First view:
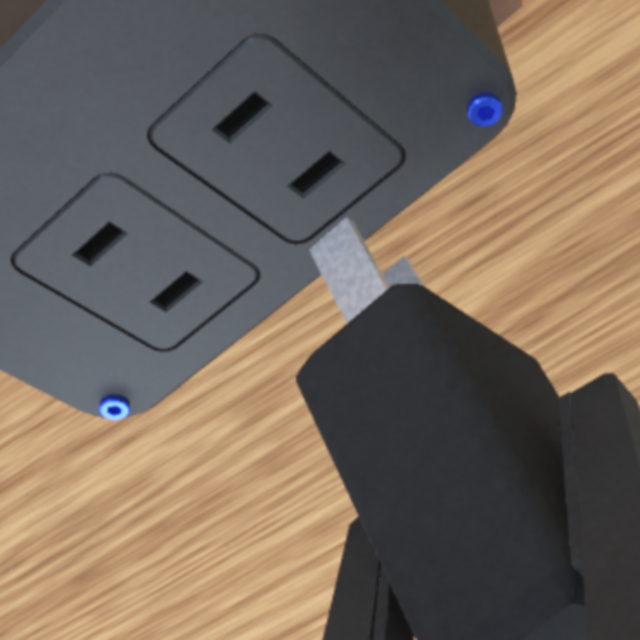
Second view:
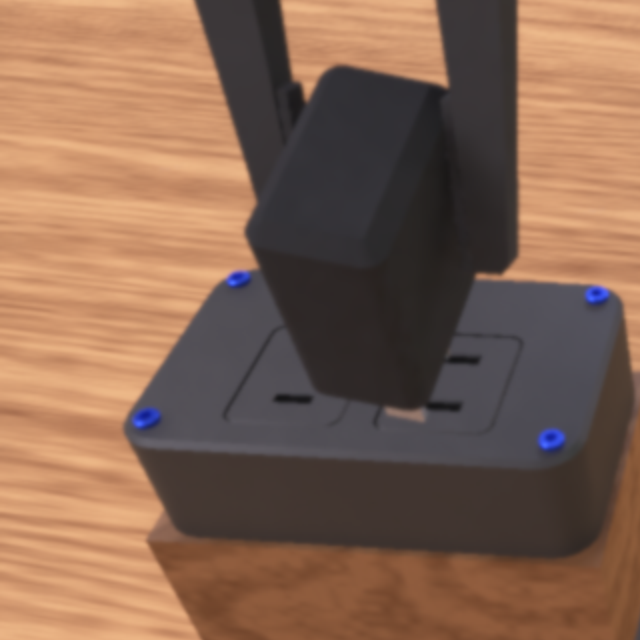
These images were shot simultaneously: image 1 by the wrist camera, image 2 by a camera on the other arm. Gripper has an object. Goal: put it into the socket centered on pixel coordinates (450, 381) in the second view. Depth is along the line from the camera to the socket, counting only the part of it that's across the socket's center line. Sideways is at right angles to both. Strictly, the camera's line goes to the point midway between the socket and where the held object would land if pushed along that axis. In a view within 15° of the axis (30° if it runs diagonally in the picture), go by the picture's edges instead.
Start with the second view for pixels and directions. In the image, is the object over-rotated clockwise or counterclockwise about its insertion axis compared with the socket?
clockwise

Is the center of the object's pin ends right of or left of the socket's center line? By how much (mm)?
left, 5.2 mm

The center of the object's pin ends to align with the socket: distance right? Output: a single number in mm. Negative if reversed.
5.2

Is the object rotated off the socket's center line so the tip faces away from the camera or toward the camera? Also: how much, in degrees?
away, 18 degrees

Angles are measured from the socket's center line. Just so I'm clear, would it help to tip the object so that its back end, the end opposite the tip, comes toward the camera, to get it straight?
No

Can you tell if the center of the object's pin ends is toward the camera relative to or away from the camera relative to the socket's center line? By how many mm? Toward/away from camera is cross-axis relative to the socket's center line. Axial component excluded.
toward, 11.6 mm

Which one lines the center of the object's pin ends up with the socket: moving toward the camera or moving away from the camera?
away
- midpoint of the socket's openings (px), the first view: (280, 147)
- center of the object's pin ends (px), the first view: (360, 253)
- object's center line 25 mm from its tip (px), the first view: (441, 401)
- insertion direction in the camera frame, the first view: [-0.16, -0.72, 0.68]
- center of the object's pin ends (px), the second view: (419, 383)
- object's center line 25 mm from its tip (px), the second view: (394, 300)
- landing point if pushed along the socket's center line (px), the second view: (433, 429)
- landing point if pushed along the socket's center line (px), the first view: (353, 199)

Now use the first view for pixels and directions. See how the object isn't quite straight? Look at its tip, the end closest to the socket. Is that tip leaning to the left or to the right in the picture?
Left

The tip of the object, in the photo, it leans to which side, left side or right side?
left
